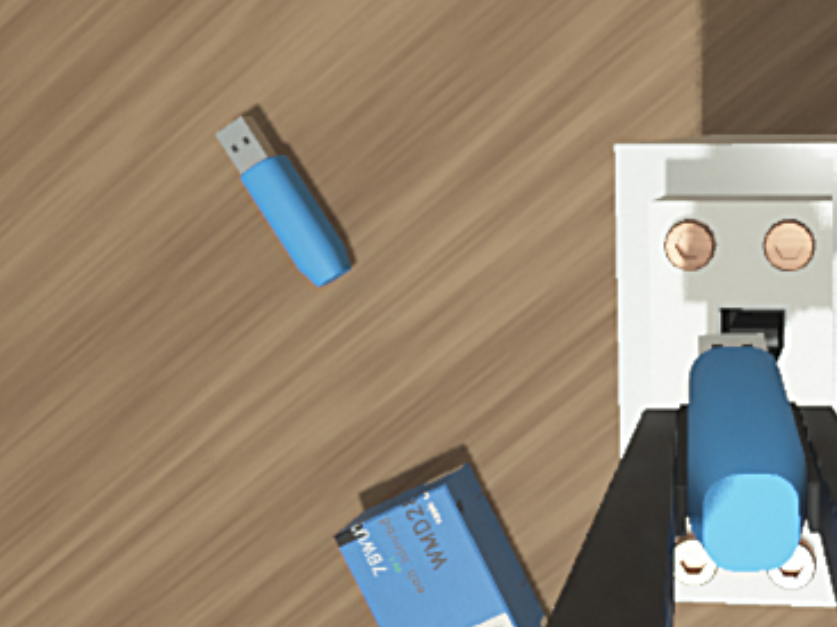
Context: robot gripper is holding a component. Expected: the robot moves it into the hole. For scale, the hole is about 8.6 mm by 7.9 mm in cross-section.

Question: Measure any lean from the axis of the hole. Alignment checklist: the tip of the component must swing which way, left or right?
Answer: right

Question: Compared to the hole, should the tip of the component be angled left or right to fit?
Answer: Right.

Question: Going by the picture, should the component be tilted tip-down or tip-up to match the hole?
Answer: tip-down

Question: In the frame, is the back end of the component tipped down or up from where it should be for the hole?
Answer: down

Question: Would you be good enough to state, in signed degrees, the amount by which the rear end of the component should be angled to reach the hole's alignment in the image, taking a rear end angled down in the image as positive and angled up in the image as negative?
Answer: -4°

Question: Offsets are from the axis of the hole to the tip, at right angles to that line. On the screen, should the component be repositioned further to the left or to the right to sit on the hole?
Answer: It should be repositioned further to the right.

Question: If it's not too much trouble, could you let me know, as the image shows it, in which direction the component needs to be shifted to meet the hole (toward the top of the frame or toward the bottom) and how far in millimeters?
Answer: Toward the top of the frame, 1.5 mm
